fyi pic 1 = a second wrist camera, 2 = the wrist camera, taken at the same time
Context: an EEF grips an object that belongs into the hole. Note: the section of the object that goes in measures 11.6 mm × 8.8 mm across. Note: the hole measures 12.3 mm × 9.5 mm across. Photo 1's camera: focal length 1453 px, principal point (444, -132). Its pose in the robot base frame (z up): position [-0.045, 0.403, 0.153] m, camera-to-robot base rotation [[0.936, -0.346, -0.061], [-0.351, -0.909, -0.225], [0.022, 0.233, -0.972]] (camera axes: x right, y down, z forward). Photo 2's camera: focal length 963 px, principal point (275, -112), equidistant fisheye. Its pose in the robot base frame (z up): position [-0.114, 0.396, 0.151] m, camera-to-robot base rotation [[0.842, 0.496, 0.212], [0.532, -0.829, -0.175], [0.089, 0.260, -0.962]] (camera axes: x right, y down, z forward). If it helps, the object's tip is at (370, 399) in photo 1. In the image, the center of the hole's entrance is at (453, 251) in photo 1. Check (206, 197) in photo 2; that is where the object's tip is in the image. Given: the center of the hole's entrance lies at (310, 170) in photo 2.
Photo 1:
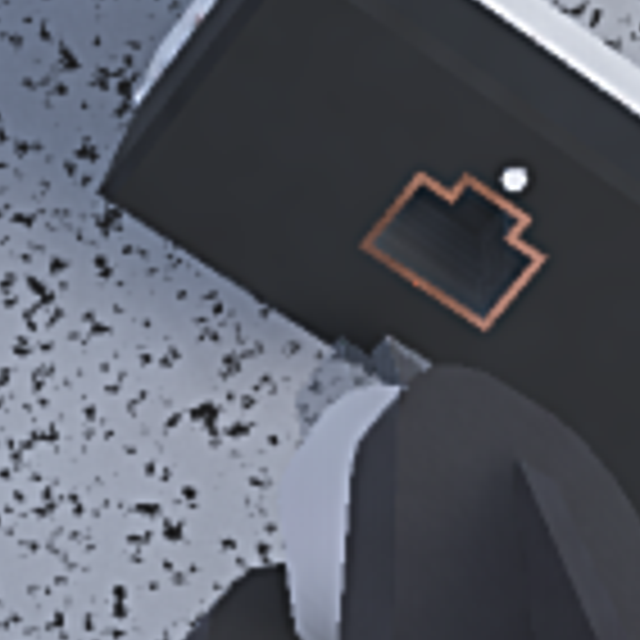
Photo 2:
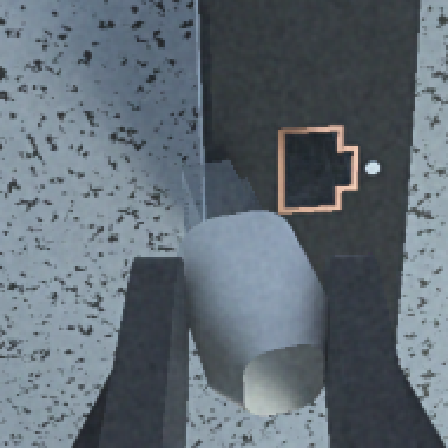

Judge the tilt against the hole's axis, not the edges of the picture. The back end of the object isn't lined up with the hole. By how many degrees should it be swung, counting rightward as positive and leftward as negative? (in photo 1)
-9.2°
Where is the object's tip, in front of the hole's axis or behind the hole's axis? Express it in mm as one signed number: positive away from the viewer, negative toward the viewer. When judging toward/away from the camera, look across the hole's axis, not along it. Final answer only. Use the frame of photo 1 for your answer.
13
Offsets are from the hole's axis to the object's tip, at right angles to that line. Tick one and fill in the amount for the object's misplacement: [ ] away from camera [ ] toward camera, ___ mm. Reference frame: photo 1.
Away from camera, 13 mm
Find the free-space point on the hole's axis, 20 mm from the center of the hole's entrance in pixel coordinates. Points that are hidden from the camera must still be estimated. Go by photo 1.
(460, 385)
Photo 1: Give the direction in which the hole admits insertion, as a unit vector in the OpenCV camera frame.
[-0.02, -0.23, 0.97]
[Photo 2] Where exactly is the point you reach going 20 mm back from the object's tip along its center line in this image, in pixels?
(245, 291)
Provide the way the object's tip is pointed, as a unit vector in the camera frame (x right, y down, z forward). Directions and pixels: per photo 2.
[-0.29, -0.30, 0.91]
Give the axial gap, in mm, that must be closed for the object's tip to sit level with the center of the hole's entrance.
3 mm
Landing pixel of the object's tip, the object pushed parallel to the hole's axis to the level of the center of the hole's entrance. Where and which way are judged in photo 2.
(206, 186)
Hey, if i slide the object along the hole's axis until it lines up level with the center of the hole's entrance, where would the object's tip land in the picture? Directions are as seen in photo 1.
(371, 381)
